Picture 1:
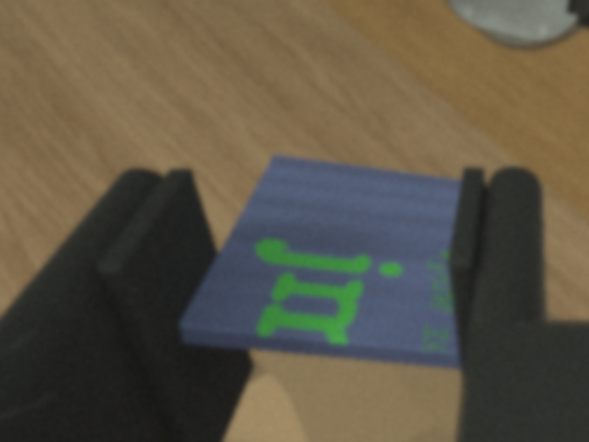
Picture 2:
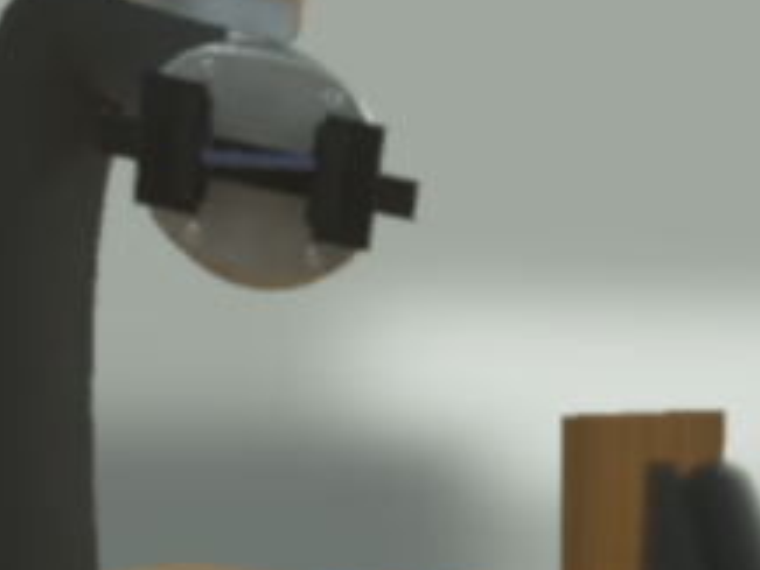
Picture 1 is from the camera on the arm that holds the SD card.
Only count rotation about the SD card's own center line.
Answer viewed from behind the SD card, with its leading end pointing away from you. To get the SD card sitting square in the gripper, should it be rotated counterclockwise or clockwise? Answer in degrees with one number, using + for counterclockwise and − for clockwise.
9

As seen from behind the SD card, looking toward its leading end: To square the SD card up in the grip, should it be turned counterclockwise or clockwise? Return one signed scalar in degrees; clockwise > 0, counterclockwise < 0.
-9

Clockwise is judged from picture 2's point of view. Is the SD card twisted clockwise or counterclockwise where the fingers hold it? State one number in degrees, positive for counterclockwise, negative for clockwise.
9

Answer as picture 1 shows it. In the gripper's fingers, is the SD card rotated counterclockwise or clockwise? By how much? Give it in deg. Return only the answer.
Clockwise, 9°
